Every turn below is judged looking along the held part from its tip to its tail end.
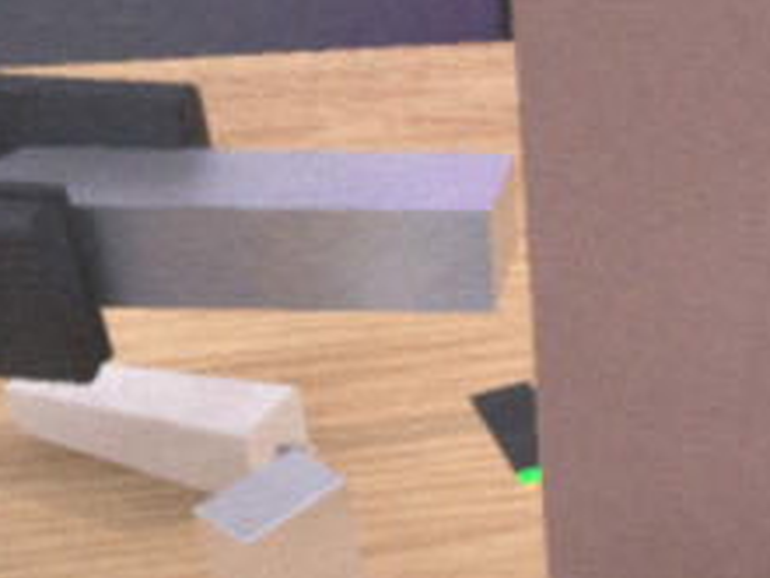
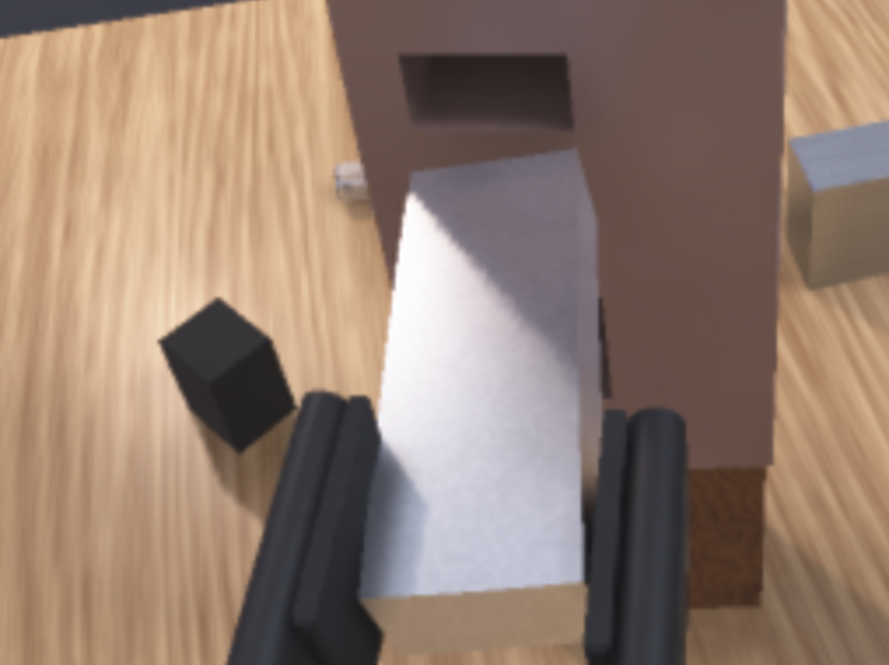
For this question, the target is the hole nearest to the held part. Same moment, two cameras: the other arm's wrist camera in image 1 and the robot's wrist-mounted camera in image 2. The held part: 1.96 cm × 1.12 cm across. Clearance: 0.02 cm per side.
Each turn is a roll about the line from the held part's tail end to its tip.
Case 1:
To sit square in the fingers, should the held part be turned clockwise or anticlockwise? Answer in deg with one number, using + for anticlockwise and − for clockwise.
+8
